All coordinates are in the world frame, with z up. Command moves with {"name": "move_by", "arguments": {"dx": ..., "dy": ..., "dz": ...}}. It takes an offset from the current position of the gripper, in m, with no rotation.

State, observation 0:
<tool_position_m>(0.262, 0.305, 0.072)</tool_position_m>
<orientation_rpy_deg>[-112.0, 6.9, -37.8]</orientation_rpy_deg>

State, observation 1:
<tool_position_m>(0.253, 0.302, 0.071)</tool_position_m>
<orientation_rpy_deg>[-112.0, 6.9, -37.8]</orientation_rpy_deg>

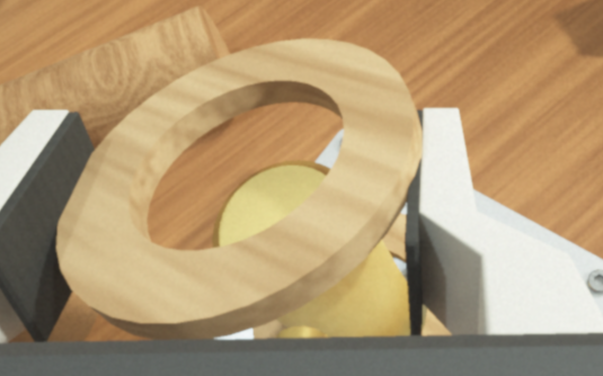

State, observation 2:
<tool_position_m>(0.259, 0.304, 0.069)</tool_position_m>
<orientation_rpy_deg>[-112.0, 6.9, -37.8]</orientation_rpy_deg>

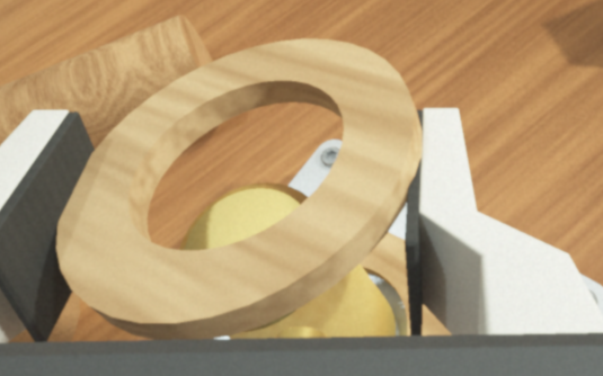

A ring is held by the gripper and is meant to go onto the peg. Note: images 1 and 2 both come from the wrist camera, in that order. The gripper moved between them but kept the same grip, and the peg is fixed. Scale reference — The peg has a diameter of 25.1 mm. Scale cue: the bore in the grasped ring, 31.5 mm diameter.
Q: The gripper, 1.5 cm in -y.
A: {"name": "move_by", "arguments": {"dx": 0.000, "dy": -0.015, "dz": 0.000}}
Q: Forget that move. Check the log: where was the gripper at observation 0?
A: (0.262, 0.305, 0.072)
